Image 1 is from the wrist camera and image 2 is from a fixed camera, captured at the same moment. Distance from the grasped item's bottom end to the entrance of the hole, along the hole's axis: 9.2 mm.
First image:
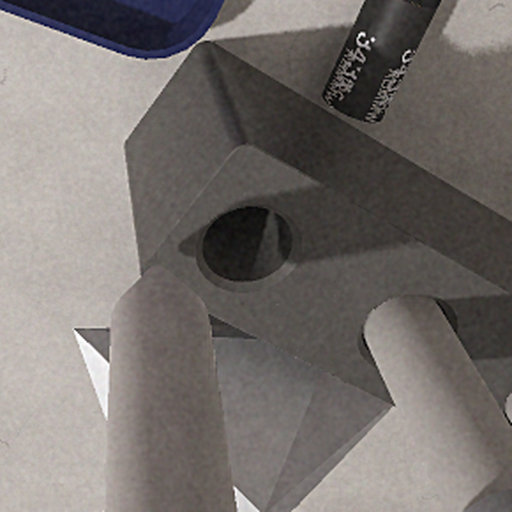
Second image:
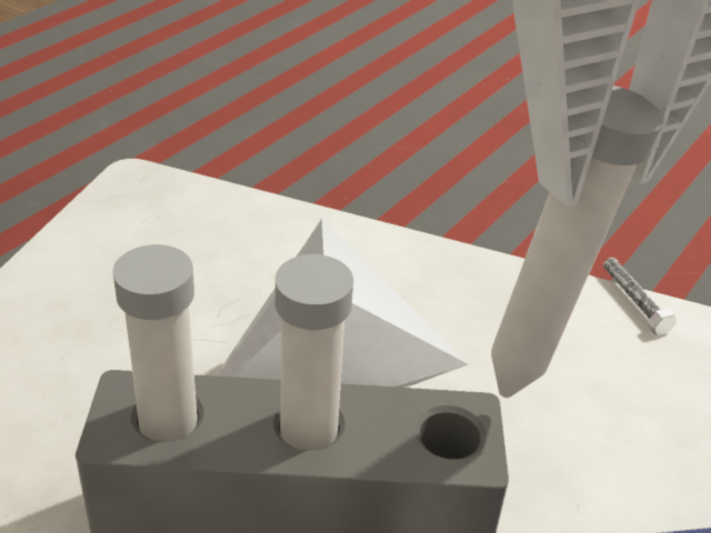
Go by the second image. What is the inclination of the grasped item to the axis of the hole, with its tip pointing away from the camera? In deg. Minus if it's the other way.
1

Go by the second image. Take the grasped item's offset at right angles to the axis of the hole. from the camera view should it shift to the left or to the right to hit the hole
to the left

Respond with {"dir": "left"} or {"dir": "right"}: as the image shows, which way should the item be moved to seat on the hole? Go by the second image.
{"dir": "left"}
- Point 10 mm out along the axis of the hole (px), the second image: (453, 412)
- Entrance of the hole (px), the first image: (248, 249)
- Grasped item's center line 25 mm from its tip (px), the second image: (524, 344)
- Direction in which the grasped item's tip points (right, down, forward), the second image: [-0.16, 0.74, 0.66]
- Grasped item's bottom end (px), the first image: (157, 275)

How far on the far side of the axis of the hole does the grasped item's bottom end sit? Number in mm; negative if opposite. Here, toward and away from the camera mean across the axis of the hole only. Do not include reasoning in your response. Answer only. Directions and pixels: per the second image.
15.6

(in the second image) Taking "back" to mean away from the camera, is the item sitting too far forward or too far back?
too far back
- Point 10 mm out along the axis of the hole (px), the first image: (257, 275)
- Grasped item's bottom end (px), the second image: (505, 392)
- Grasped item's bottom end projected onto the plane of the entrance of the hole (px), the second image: (501, 410)
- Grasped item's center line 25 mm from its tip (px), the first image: (161, 343)

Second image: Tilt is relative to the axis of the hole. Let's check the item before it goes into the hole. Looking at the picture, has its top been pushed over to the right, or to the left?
Right

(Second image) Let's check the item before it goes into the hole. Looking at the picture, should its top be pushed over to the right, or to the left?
Left
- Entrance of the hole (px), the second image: (450, 431)
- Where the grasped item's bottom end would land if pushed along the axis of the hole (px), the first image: (153, 251)

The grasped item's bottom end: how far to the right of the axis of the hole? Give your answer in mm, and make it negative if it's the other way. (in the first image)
-21.8

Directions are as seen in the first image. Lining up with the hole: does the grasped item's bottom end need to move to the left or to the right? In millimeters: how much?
21.8 mm right

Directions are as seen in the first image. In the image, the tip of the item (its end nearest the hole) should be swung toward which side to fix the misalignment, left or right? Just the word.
left

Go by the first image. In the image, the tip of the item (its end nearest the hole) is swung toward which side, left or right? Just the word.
right
